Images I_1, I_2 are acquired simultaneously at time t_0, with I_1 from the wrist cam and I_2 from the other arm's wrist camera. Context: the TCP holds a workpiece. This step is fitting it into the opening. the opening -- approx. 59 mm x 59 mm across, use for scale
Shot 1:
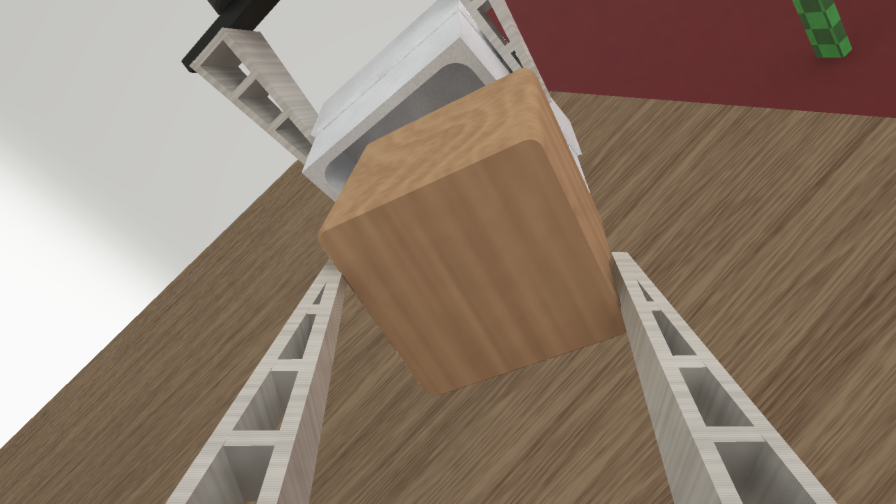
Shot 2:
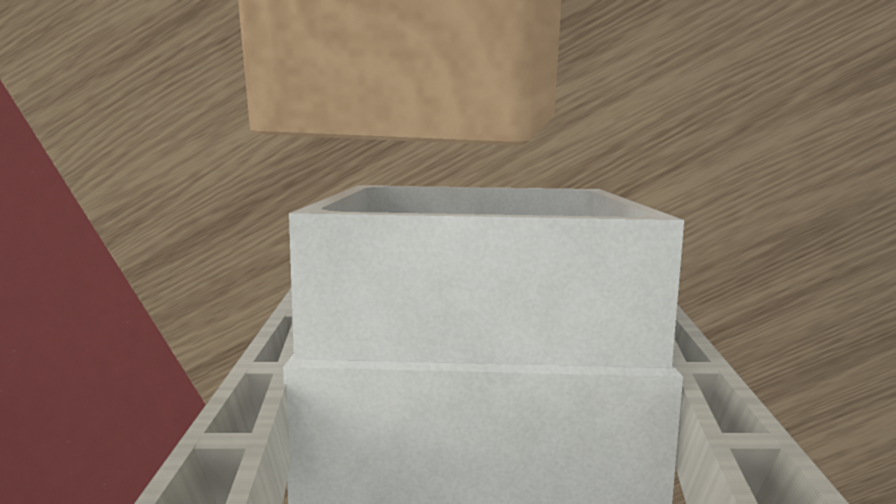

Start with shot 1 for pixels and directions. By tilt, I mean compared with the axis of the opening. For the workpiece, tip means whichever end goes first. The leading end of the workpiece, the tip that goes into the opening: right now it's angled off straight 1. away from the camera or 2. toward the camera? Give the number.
1

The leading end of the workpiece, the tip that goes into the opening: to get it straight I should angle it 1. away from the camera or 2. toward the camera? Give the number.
2

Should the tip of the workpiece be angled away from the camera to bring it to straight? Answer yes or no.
no

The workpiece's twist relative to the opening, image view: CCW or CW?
CW

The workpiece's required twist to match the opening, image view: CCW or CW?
CCW

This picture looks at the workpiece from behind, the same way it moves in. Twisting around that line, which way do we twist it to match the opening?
Counterclockwise.

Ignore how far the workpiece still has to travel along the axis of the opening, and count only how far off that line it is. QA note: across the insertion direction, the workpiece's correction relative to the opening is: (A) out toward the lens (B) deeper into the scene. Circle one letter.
B

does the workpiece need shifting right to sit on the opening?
no

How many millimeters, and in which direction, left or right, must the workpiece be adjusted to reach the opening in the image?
11.3 mm, left

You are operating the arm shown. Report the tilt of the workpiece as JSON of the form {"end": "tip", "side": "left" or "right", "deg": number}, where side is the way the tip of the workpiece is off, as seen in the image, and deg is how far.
{"end": "tip", "side": "right", "deg": 5}

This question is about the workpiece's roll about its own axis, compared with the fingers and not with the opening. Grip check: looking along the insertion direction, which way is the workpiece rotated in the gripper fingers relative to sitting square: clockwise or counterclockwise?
Counterclockwise

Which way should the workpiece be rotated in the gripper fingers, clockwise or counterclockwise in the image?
Clockwise
